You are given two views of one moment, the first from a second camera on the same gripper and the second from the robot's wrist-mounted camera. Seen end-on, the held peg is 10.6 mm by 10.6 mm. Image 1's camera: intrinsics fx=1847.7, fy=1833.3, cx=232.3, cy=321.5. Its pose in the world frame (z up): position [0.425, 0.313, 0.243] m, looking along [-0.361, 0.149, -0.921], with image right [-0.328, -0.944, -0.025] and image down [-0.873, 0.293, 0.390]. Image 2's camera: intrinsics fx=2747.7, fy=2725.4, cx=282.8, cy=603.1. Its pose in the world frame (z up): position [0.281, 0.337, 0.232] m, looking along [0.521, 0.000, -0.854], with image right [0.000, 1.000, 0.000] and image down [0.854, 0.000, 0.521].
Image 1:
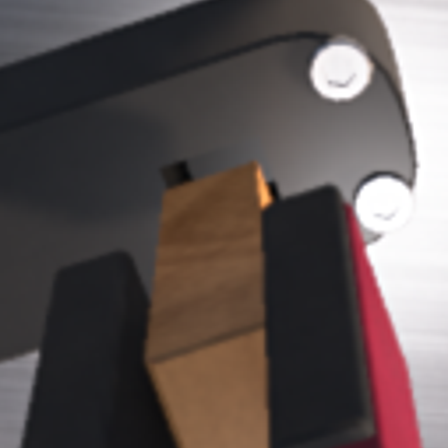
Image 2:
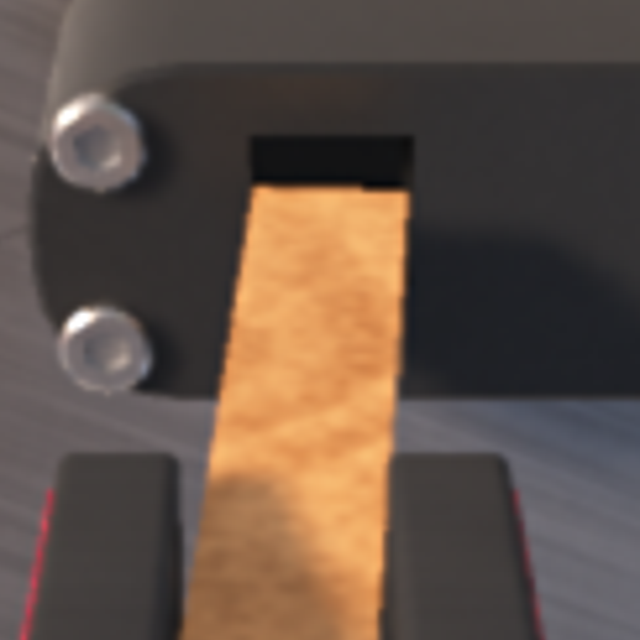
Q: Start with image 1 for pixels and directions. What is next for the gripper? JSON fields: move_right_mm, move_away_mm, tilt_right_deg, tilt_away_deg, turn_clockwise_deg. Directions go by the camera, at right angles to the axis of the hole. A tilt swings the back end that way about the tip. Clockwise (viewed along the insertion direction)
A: {"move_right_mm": -0.1, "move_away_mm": 0.2, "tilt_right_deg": -2, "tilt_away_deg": 6, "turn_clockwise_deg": 0}
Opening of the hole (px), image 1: (226, 199)
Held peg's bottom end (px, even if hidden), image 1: (225, 219)
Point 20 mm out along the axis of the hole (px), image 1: (220, 262)
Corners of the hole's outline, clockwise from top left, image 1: (159, 167), (259, 135), (292, 229), (194, 260)
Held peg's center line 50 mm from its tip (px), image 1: (230, 361)
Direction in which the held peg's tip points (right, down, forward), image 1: [-0.01, -0.29, 0.96]
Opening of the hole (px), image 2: (331, 211)
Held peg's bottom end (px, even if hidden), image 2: (330, 253)
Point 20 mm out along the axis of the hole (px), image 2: (336, 329)
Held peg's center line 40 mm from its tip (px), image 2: (294, 579)
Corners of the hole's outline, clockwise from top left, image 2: (250, 135), (414, 135), (410, 285), (251, 285)
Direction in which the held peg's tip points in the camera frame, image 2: [0.07, -0.59, 0.80]
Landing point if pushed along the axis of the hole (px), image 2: (329, 212)
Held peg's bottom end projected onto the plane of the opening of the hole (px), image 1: (227, 197)
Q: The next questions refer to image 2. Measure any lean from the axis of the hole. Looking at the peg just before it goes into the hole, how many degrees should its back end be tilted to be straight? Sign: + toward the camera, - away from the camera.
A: +5°
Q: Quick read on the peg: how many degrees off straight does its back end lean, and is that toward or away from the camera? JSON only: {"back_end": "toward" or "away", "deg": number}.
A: {"back_end": "away", "deg": 5}
